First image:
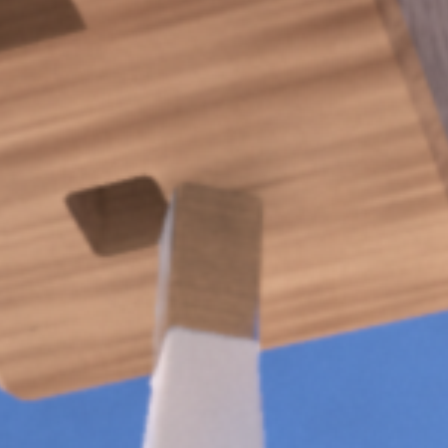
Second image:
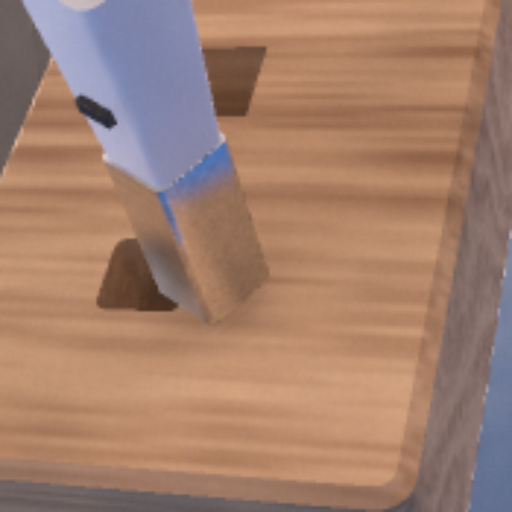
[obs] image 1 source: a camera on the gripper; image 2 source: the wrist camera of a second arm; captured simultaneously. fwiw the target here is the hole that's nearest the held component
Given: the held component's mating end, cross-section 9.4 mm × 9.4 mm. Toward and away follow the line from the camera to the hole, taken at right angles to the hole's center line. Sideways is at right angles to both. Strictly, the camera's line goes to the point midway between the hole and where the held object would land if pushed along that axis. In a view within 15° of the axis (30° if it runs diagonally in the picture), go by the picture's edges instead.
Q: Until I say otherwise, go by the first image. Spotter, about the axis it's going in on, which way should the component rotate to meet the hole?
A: Counterclockwise
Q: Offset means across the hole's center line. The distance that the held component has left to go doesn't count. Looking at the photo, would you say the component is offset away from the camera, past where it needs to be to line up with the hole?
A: No
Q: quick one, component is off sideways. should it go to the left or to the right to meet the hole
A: to the left
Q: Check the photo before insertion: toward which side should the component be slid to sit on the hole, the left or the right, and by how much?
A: The left, 9 mm
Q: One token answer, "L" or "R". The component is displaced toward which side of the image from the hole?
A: R
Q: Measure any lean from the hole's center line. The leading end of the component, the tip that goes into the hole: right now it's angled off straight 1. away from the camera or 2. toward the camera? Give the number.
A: 1
